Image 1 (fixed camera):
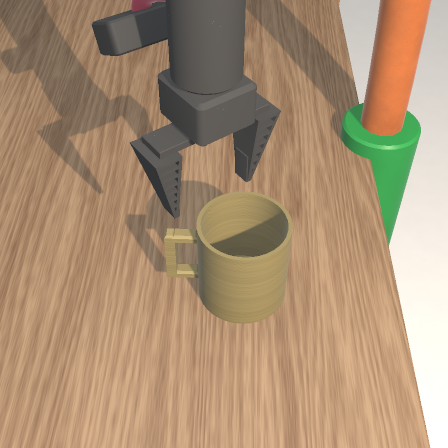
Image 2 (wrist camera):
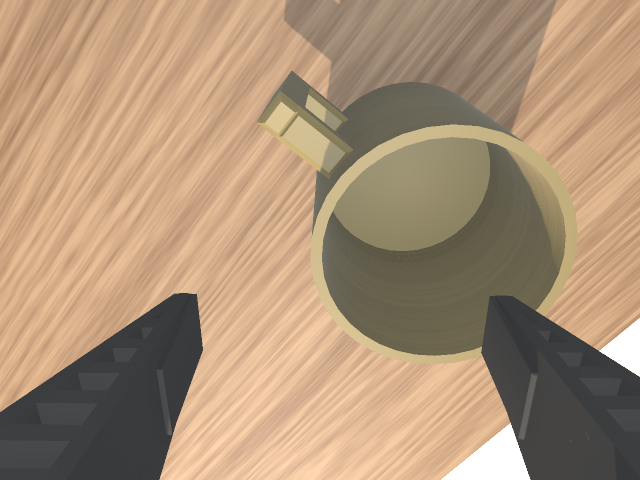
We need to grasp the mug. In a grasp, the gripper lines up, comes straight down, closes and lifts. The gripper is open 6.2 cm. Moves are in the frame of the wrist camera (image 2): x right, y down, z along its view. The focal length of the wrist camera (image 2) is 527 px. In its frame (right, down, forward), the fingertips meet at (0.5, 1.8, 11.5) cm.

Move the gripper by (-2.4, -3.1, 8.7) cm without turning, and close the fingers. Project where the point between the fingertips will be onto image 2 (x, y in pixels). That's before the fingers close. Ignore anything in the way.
(270, 207)

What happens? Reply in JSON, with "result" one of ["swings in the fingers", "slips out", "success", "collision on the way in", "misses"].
{"result": "success"}

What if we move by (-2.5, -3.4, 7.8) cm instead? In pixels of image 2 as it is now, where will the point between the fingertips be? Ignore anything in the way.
(265, 197)

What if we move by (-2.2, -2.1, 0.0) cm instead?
(239, 225)

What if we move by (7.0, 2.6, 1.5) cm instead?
(621, 418)

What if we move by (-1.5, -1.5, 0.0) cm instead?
(273, 256)
